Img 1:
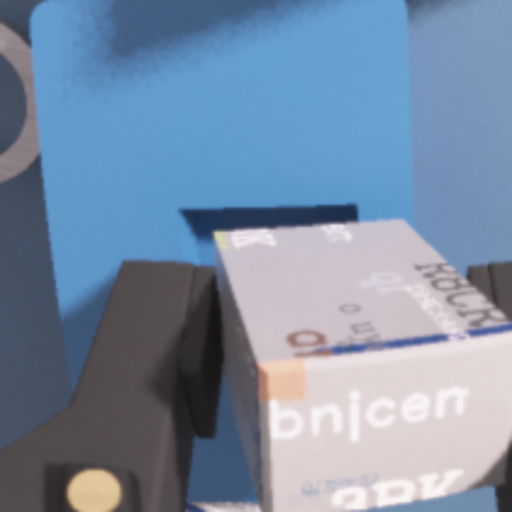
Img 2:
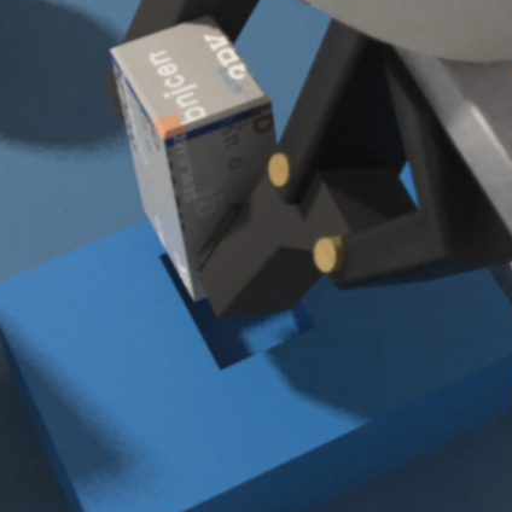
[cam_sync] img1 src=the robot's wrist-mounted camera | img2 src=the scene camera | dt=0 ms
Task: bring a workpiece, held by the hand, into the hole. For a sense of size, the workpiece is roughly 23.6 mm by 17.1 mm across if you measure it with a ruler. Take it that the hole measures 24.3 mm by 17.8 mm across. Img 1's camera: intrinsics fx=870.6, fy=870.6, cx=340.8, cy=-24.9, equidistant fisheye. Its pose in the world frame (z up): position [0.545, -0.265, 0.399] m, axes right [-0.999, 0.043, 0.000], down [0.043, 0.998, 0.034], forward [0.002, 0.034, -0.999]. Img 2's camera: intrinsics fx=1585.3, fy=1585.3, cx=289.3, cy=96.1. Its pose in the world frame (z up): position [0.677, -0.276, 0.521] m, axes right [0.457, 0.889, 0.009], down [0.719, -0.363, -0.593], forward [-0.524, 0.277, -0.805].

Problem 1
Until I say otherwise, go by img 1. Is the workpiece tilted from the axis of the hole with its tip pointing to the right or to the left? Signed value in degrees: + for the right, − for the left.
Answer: -14
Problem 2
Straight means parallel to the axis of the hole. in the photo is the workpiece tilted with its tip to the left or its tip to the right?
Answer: left
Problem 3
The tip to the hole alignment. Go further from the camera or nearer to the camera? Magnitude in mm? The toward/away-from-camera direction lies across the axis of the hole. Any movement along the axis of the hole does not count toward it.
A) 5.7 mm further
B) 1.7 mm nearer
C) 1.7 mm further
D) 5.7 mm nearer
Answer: C
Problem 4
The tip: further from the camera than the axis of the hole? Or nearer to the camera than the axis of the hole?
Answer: nearer
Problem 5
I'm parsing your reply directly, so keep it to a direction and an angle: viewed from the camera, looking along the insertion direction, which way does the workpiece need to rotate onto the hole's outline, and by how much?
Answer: counterclockwise 2°
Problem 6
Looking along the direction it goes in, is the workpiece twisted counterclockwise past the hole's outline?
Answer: No.
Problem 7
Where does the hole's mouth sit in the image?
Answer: (270, 268)
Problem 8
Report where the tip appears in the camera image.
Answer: (309, 287)
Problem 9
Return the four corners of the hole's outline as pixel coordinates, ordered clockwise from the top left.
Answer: (177, 208), (357, 203), (362, 323), (189, 326)
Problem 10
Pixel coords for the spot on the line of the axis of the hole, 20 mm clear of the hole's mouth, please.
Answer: (257, 329)
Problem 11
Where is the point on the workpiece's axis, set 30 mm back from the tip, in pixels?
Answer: (375, 401)
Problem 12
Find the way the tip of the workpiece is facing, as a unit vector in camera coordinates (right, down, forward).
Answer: [-0.24, -0.03, 0.97]
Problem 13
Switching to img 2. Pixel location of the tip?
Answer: (217, 238)
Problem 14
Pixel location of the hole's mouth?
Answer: (236, 290)
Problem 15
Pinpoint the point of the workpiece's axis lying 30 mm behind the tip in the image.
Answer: (193, 102)
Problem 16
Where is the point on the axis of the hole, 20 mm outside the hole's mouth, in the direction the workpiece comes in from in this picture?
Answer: (234, 228)
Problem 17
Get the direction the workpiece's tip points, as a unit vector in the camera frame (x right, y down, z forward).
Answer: [0.09, 0.75, 0.65]
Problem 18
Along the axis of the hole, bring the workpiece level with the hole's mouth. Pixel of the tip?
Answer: (218, 266)
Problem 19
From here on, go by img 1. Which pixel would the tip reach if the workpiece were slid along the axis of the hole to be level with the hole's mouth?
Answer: (311, 262)
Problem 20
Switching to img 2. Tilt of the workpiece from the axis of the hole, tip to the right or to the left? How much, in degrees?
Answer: right, 5 degrees
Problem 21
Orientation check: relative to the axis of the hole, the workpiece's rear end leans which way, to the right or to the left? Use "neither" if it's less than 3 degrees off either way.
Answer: left
